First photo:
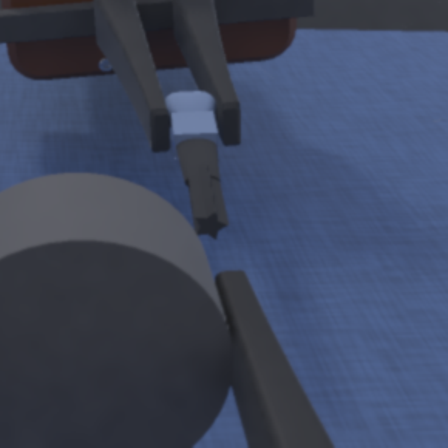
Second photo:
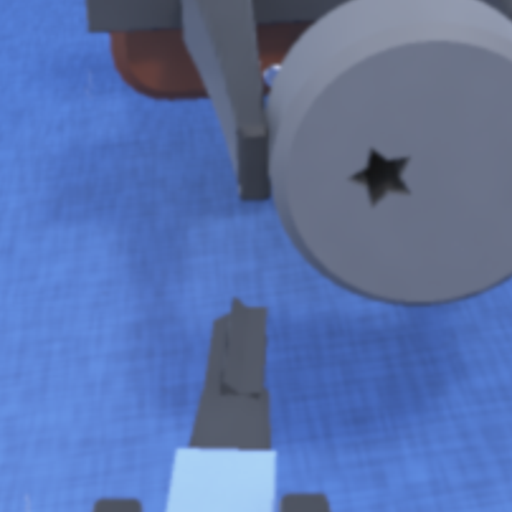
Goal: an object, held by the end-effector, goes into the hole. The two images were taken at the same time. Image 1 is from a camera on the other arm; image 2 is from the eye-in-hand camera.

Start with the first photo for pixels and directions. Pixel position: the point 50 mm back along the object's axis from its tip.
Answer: (189,106)
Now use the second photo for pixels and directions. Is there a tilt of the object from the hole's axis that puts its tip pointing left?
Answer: No
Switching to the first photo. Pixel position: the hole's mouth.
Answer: (113,281)
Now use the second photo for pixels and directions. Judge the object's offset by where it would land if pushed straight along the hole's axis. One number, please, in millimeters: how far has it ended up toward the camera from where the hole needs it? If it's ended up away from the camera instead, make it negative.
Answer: -4.4 mm
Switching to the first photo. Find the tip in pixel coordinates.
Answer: (210,226)
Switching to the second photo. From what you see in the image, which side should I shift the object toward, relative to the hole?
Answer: The right
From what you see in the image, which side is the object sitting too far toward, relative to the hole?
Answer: The left
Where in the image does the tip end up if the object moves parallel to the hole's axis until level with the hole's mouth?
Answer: (237,231)
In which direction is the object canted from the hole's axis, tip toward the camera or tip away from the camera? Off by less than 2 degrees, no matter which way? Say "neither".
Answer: neither
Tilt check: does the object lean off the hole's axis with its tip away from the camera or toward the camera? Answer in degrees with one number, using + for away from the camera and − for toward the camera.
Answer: 1
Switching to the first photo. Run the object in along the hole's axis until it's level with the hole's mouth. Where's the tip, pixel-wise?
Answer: (238,310)
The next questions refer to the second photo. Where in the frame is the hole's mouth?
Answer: (382,177)
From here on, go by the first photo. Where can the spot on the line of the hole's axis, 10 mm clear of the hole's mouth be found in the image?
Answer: (109,243)
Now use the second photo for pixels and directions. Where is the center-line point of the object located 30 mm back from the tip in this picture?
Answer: (226,476)
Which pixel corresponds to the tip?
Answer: (243,320)
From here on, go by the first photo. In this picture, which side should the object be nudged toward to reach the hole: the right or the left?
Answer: It should be nudged toward the left.
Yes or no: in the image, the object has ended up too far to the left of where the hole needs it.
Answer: No
